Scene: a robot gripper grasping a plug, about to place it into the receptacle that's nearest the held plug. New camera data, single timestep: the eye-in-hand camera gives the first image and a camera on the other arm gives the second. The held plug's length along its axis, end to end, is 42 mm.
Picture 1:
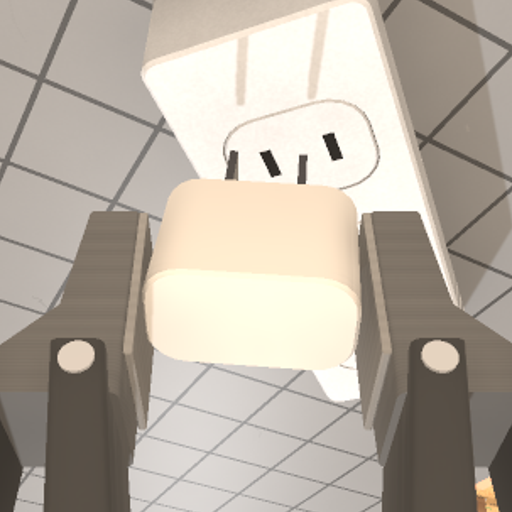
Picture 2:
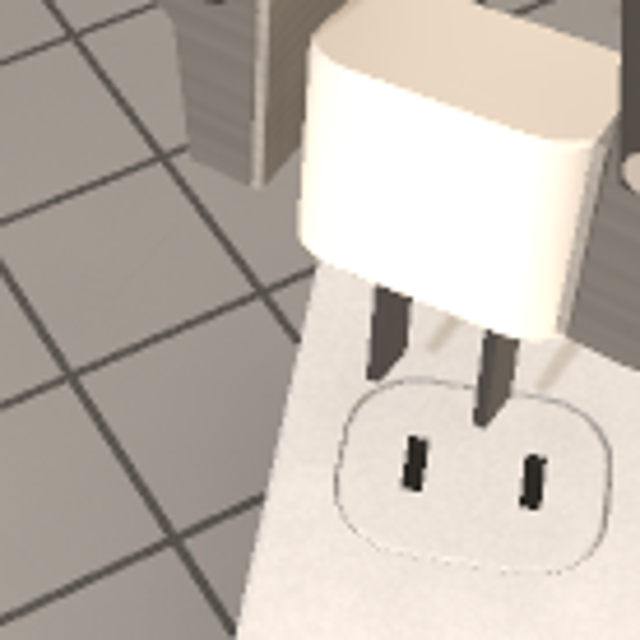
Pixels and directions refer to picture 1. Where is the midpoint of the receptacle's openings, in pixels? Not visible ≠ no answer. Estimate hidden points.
x=301, y=155
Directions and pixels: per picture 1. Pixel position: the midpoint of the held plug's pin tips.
x=268, y=166
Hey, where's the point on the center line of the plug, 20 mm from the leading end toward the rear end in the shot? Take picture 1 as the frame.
x=260, y=230
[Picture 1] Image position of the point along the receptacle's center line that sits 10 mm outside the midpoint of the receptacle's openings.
x=303, y=191
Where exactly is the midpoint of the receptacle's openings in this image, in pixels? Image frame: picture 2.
x=474, y=472
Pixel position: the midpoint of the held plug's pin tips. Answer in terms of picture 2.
x=438, y=389
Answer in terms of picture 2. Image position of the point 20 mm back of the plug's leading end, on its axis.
x=455, y=243
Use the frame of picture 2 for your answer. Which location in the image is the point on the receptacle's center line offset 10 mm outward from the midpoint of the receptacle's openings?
x=481, y=417
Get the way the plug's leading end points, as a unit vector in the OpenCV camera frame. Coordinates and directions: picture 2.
[-0.03, 0.79, 0.61]
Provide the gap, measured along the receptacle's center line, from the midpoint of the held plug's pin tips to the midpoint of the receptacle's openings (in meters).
0.0066
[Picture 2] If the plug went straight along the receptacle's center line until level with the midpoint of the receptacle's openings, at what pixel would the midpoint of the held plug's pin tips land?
x=434, y=426
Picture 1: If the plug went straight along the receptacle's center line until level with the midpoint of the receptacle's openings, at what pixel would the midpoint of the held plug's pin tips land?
x=268, y=142
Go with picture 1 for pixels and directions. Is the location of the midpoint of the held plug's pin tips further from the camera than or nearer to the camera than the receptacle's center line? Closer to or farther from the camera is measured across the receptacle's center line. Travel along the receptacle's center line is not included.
Nearer
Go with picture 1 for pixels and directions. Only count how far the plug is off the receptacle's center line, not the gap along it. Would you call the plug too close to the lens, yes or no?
Yes
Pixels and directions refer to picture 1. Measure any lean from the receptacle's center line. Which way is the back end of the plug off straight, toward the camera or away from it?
Toward the camera, by 10°.
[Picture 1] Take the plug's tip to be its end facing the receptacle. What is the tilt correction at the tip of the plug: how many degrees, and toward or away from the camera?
10° toward the camera
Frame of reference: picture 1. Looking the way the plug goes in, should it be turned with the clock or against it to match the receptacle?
Against it
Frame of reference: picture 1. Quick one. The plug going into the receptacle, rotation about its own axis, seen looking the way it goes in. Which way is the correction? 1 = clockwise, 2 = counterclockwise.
2
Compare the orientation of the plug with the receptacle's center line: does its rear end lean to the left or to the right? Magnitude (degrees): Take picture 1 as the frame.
3 degrees left
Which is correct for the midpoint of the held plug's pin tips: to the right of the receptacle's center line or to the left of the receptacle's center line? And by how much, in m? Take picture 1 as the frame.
0.0064 m left
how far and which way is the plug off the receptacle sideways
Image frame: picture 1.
6.4 mm left
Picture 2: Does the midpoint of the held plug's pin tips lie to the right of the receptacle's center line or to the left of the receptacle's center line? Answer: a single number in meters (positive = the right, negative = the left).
-0.0048
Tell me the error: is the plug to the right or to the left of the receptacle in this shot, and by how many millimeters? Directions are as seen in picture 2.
To the left, 4.8 millimeters
